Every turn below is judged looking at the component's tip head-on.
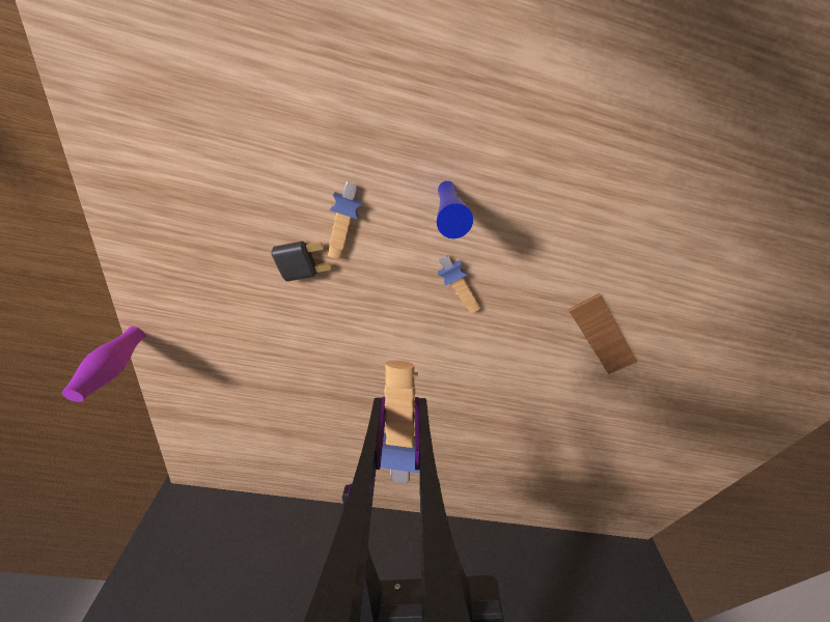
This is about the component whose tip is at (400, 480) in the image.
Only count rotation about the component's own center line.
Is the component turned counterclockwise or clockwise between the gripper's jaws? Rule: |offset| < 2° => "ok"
Counterclockwise
